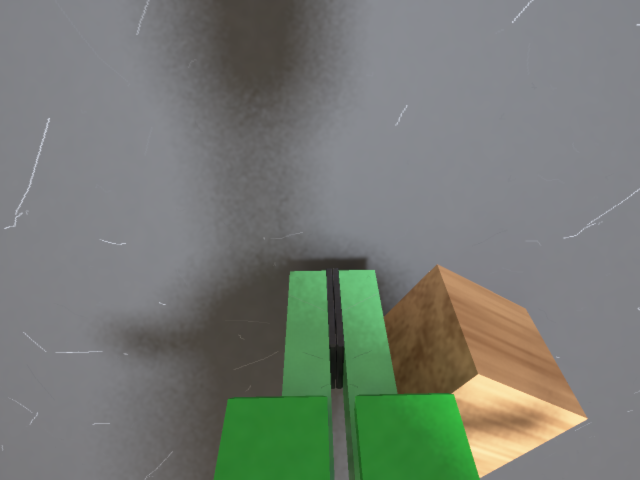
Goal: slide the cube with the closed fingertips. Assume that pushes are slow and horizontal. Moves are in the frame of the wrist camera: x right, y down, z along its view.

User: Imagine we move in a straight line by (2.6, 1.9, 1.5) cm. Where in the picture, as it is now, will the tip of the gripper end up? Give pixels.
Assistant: (402, 336)

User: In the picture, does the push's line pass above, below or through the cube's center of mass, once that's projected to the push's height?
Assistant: Below it

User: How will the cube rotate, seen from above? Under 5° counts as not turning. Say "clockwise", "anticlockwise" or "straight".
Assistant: anticlockwise

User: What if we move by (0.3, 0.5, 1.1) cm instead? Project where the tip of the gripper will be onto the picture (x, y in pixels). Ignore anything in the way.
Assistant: (340, 301)

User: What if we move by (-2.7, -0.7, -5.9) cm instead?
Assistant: (195, 288)

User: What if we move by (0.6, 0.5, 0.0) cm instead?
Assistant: (349, 305)

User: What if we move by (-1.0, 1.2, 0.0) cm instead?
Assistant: (302, 326)

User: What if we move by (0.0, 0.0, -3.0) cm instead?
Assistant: (335, 304)
